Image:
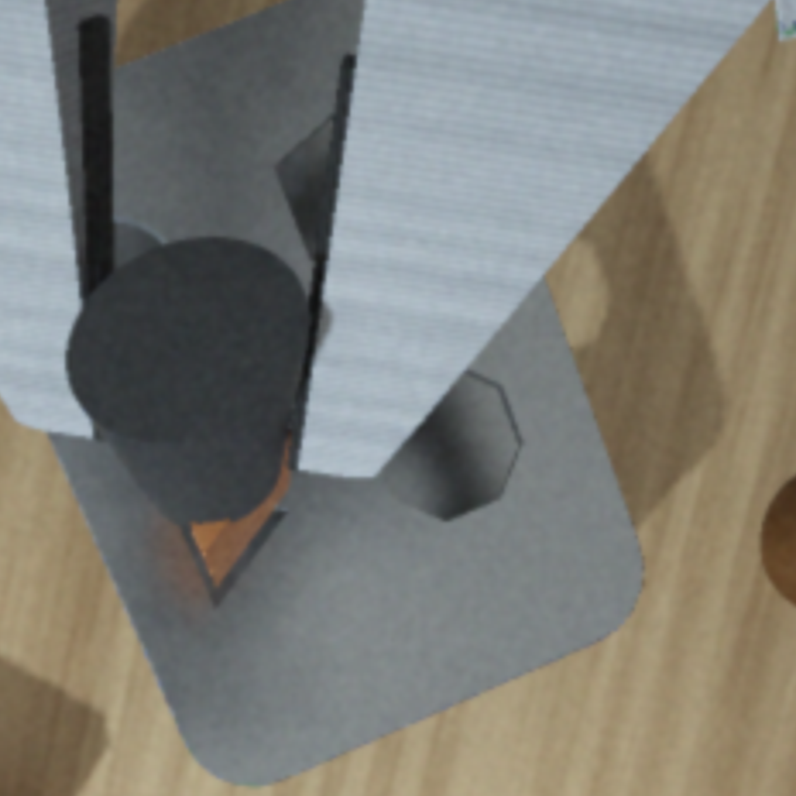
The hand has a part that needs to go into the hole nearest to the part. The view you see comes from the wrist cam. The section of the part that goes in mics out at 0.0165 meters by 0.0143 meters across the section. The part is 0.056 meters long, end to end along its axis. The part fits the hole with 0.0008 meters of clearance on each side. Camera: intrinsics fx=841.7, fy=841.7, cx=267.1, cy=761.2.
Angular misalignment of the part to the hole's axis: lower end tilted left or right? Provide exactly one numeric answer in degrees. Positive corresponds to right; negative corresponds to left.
5
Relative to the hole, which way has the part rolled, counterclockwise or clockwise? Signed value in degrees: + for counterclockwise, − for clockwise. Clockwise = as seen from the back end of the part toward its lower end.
0
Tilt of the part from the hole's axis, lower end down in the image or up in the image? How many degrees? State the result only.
Down, 3 deg
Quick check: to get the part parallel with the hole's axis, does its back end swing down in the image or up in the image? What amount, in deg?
Down, 3 deg
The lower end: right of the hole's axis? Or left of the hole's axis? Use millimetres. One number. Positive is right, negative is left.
-0.1
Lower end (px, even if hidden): (225, 523)
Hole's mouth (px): (223, 537)
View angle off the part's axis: 14 deg
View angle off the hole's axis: 9 deg
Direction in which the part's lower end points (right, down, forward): [0.00, -0.04, 1.00]
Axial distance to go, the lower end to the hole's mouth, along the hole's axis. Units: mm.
Unclear from nearly end-on: about 8 to 22 mm. A side view would settle it.
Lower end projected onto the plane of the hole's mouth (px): (222, 536)
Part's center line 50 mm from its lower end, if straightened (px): (253, 414)
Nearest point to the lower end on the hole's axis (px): (226, 524)
